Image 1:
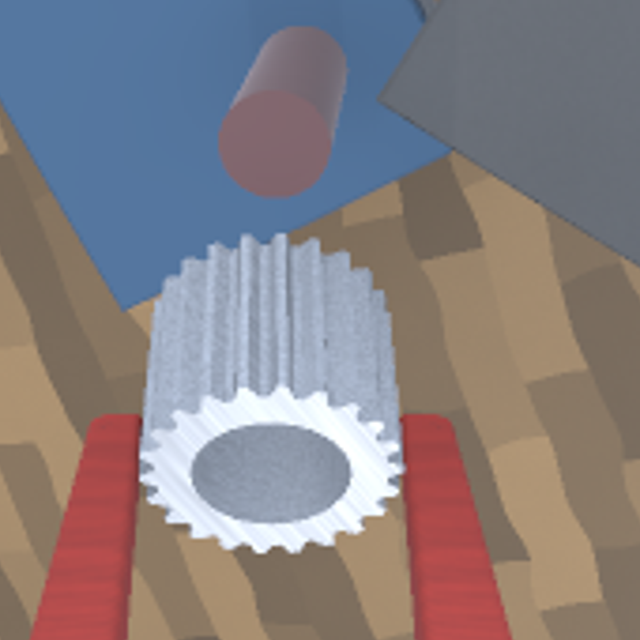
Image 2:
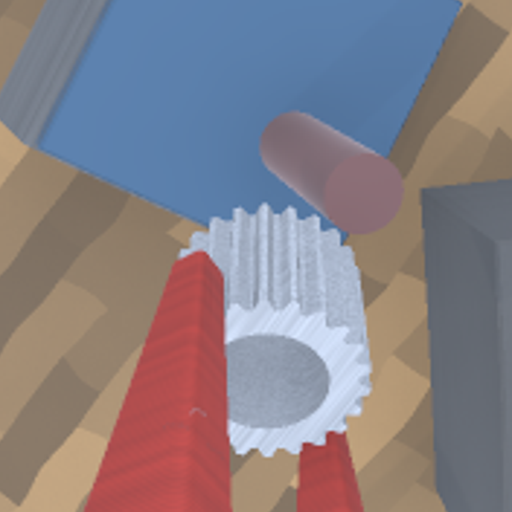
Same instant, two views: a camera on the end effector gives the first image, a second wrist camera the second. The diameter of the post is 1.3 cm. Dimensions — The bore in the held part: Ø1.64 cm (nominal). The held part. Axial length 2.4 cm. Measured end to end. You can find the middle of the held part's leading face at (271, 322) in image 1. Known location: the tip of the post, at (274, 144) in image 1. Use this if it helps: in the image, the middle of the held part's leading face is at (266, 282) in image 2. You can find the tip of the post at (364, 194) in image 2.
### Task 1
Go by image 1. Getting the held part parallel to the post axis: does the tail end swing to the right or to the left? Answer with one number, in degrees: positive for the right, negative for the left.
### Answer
-10.8
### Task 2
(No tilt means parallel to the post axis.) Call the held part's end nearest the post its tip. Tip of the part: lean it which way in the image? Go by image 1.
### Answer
Right
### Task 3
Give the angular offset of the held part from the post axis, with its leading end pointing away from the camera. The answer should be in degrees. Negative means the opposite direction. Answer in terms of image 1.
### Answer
-18.5
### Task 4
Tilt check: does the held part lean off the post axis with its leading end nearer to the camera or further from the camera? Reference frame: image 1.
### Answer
Nearer
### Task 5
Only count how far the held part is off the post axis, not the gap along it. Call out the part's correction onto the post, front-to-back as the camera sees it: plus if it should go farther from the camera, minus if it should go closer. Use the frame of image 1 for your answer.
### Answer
-19.3 mm
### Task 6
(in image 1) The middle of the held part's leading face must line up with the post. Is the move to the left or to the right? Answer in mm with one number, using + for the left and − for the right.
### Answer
5.7
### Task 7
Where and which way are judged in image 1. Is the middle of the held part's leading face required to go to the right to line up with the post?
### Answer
No
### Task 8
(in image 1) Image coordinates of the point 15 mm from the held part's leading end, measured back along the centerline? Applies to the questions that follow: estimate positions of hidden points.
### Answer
(271, 416)
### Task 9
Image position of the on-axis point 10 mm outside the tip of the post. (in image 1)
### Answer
(265, 169)
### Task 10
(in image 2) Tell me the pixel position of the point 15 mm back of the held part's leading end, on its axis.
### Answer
(266, 343)
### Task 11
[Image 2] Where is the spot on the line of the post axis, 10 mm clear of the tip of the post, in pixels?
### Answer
(387, 209)
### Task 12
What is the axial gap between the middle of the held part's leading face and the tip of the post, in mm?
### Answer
5.1 mm
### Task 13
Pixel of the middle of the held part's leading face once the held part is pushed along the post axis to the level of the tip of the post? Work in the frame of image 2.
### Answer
(258, 272)
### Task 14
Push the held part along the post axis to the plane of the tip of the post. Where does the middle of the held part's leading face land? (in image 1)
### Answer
(275, 306)
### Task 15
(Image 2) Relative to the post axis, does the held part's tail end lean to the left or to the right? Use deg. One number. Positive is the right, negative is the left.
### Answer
-13.9
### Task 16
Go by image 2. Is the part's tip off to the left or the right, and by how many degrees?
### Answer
The right, 13.9°
